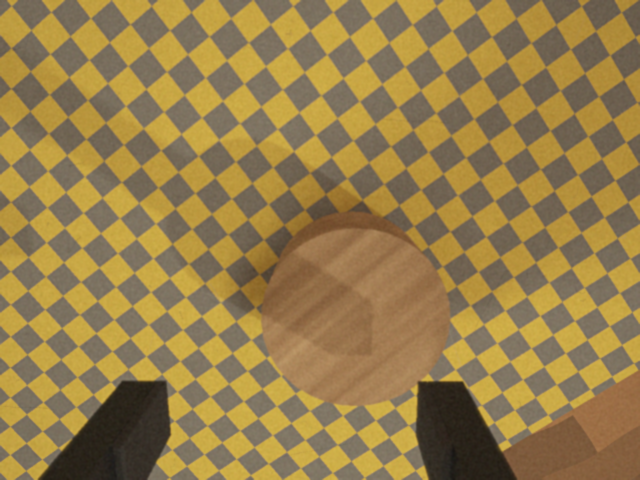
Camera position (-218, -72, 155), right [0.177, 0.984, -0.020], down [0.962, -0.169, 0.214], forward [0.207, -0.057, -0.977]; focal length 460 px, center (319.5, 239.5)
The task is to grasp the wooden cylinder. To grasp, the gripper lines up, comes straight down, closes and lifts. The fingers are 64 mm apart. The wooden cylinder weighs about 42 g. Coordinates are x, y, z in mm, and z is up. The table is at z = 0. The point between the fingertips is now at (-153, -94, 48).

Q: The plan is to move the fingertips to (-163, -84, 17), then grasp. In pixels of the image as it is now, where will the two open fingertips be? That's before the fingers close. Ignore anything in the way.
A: (224, 320) and (425, 320)

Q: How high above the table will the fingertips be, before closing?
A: 17 mm

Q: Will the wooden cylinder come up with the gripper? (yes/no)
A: no
